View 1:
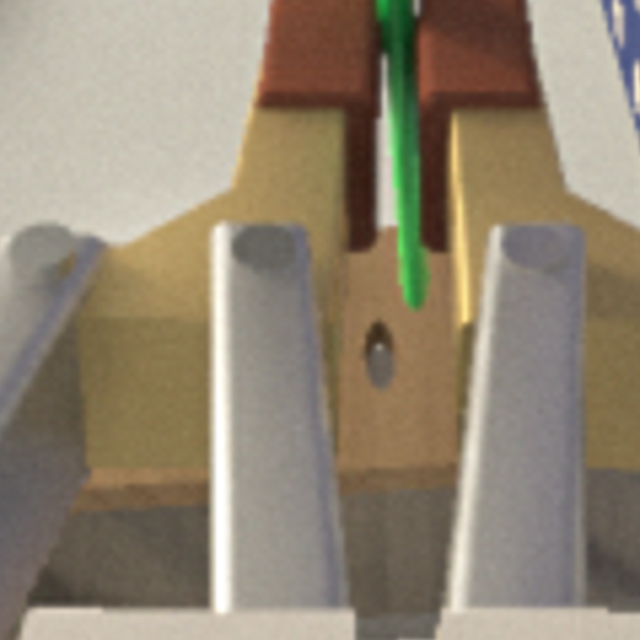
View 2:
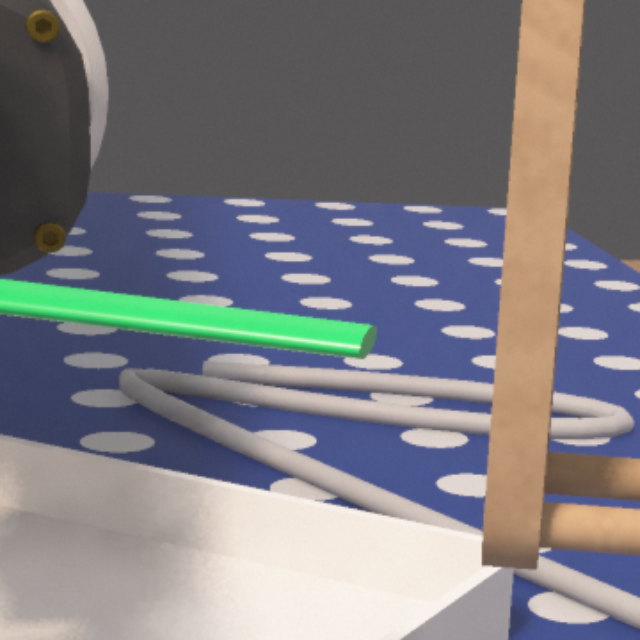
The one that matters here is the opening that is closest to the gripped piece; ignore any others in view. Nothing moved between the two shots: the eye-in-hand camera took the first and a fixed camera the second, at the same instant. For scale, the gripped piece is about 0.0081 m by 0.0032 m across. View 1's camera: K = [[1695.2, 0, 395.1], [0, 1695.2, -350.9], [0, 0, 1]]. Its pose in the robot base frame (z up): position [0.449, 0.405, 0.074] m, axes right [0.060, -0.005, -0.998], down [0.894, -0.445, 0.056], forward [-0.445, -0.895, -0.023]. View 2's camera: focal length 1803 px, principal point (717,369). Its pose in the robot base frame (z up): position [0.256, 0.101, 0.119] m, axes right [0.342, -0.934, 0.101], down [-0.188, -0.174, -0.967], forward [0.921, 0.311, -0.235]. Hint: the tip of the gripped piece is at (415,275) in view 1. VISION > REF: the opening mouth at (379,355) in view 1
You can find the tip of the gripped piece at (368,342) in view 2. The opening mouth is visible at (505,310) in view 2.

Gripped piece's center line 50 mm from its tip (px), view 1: (399,47)
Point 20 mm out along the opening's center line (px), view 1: (373,266)
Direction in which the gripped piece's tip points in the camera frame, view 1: [0.04, 0.69, 0.72]
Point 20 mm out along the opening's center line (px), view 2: (324,294)
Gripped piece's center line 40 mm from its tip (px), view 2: (11,297)
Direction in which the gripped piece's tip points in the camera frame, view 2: [0.99, 0.12, -0.02]
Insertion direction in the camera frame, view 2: [0.99, 0.08, 0.08]
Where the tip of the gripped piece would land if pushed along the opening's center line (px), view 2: (501,353)
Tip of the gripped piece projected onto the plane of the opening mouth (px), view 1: (417,340)
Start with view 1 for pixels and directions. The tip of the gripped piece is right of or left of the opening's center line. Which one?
Right
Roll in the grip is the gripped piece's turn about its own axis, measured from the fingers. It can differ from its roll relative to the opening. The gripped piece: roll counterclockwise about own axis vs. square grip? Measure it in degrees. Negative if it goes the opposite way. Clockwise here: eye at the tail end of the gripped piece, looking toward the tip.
0
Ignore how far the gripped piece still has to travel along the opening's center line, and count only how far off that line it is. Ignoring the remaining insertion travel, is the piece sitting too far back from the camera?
Yes.
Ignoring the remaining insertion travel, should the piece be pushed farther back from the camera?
No.
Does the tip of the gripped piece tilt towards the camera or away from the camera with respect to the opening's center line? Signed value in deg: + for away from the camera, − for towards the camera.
6
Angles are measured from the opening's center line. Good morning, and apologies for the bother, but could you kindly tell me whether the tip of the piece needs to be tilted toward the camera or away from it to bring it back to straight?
Toward
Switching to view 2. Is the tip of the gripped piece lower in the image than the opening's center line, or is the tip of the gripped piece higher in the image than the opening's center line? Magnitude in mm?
Lower, 4.8 mm
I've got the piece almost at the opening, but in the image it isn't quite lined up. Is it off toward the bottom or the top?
bottom
